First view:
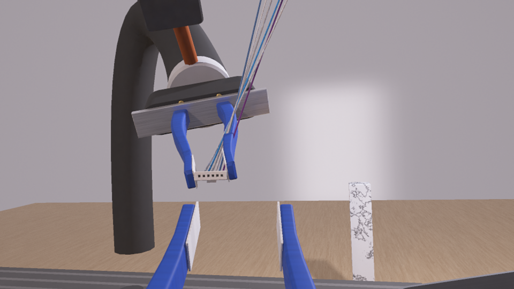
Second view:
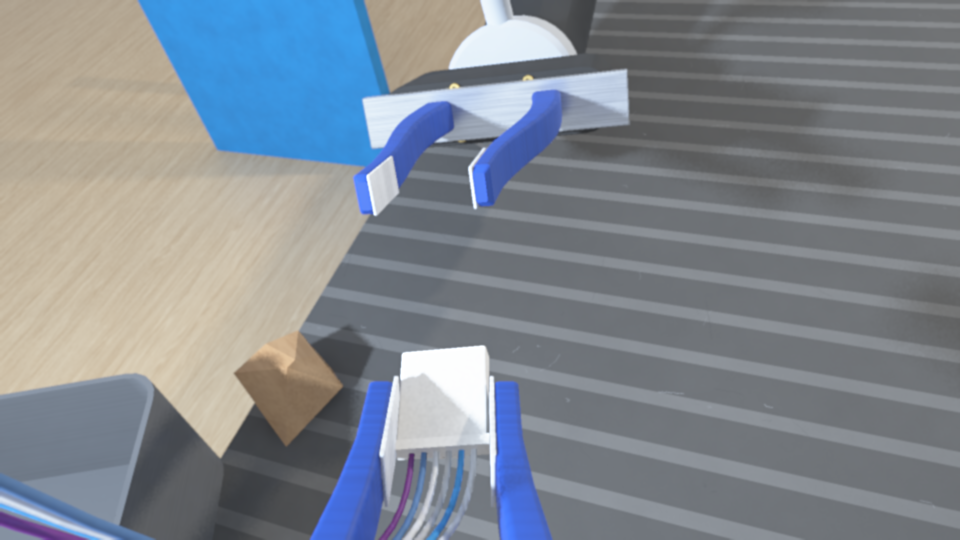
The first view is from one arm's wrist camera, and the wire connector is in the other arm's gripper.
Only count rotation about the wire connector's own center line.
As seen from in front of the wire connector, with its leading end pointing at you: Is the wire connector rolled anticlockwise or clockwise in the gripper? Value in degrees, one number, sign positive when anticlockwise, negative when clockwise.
-10
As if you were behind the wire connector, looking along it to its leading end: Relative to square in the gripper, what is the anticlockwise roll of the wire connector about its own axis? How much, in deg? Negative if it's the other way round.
10
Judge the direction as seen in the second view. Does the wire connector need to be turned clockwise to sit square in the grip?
Yes
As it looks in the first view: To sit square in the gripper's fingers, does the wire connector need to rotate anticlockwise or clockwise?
Anticlockwise
